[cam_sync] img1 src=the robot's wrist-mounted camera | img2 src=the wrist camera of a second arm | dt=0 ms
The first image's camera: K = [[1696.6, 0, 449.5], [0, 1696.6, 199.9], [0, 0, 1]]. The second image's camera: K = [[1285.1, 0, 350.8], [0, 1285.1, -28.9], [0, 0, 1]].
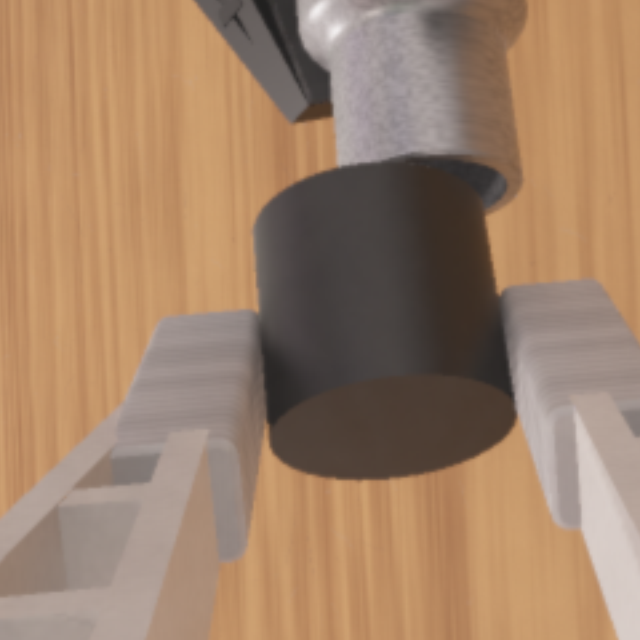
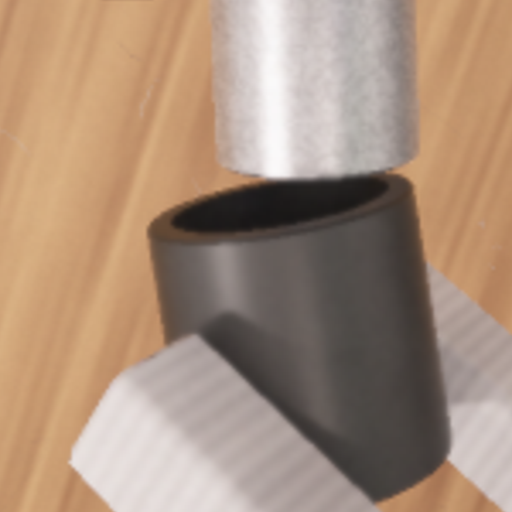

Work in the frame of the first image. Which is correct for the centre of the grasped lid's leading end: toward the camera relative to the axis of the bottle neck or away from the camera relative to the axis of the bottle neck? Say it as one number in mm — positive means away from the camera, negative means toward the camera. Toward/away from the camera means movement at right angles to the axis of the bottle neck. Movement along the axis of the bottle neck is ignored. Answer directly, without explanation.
0.0
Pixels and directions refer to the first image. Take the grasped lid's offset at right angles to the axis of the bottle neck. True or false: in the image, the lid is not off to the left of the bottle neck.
False
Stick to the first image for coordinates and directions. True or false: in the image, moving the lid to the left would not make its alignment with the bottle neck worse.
False
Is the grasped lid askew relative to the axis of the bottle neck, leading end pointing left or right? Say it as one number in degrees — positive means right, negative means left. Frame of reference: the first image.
-1.5
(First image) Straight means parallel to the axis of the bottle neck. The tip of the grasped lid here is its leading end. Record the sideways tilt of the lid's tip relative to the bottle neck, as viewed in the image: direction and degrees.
Left, 1.5°
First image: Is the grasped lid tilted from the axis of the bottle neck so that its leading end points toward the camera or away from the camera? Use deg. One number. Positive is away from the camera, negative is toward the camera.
7.0
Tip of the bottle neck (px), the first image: (432, 193)
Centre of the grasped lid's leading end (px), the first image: (368, 223)
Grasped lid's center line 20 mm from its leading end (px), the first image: (393, 427)
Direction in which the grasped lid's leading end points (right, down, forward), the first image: [-0.13, -0.85, 0.52]
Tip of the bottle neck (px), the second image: (318, 156)
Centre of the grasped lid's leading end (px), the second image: (280, 202)
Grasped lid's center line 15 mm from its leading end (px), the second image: (310, 390)
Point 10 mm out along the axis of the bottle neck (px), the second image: (323, 276)
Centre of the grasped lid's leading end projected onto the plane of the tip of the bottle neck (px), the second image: (279, 172)
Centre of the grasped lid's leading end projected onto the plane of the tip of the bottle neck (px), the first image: (366, 200)
